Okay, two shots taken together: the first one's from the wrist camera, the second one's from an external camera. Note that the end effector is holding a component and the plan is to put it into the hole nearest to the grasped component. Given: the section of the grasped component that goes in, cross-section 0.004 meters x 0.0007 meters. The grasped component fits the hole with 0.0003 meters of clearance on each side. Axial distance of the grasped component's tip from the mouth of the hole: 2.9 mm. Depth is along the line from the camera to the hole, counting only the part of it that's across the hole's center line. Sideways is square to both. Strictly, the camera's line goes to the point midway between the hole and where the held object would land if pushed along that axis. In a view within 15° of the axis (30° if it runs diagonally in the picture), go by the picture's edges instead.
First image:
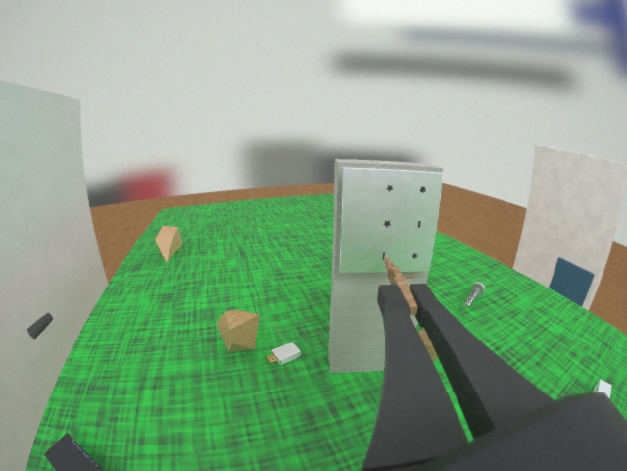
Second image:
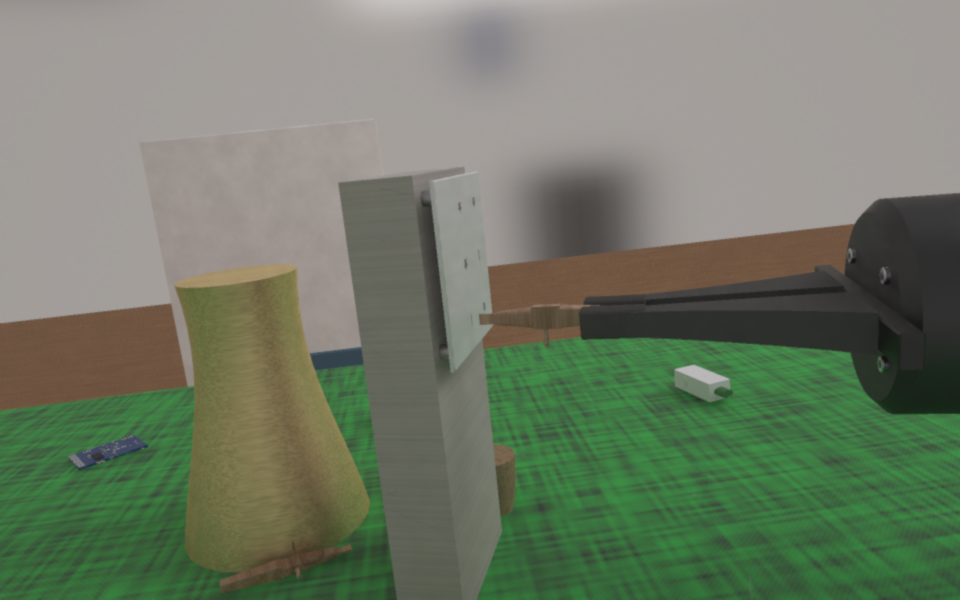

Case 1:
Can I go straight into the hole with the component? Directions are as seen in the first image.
Yes. It's lined up and straight, so push it straight in.
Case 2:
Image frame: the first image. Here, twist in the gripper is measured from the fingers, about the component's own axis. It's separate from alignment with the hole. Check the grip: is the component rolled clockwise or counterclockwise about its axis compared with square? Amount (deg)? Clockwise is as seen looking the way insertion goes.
Unclear from this view: probably between 17 degrees clockwise and 12 degrees counterclockwise. I'd look again from closer, or from another side.
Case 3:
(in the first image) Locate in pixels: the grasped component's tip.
x=385, y=258
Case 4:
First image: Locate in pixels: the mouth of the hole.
x=383, y=256
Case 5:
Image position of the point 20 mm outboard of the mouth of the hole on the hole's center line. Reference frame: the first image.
x=392, y=271
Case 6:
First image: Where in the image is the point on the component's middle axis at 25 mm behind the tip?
x=396, y=279
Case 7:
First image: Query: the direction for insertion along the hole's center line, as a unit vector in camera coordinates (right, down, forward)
[0.01, -0.34, 0.94]
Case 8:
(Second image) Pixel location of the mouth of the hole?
x=471, y=319
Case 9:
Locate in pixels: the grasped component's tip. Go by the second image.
x=479, y=319
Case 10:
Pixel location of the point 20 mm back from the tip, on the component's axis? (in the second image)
x=535, y=317
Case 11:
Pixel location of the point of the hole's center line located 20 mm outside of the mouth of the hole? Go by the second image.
x=526, y=317
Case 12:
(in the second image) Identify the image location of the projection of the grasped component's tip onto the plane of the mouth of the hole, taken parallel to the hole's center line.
x=471, y=319
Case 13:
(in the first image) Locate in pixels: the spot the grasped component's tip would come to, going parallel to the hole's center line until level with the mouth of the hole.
x=383, y=256
